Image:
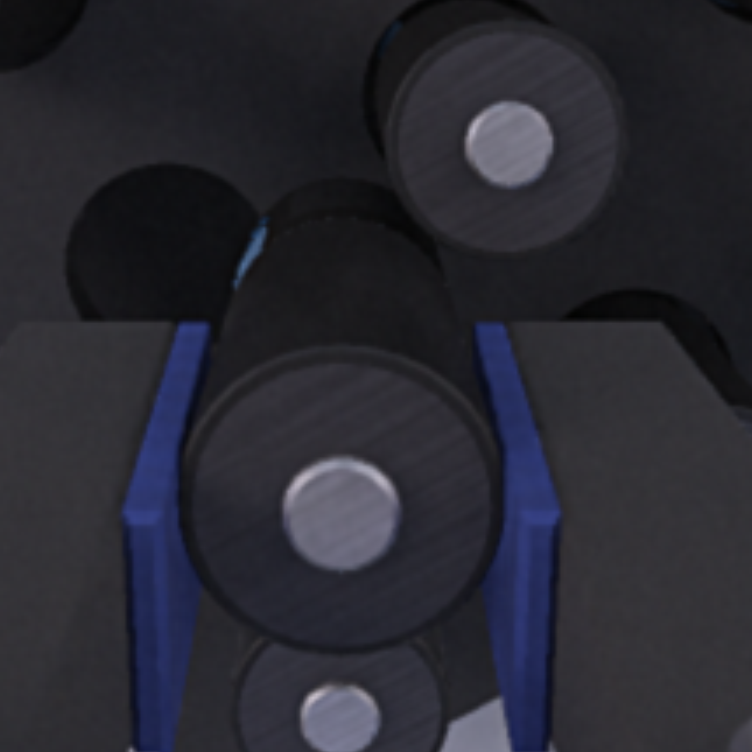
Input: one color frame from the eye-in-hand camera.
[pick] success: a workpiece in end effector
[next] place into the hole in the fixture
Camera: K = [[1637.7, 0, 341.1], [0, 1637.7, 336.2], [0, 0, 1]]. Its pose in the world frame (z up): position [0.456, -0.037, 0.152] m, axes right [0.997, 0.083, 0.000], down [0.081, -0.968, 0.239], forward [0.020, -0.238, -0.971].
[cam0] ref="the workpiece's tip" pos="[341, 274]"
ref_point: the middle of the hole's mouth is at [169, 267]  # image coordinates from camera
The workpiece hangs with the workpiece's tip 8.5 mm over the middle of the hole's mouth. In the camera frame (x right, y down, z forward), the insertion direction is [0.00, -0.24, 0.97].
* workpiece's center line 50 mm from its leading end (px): [341, 507]
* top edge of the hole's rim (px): [167, 162]
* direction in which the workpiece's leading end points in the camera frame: [0.00, -0.24, 0.97]
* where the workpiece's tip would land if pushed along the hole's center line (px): [341, 252]
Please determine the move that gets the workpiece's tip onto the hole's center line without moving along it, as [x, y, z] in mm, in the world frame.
[-13.3, -2.3, 0.0]
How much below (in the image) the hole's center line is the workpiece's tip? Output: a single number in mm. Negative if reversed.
-1.2
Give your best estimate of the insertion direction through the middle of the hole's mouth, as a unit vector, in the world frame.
[0.00, 0.00, -1.00]
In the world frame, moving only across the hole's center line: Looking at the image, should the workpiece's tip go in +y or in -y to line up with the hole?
-y
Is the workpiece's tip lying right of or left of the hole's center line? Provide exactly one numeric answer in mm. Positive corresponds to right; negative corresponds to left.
13.4
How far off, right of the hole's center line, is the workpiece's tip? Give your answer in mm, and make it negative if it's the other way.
13.4
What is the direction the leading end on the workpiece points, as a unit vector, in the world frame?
[0.00, 0.00, -1.00]
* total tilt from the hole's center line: 0.0°
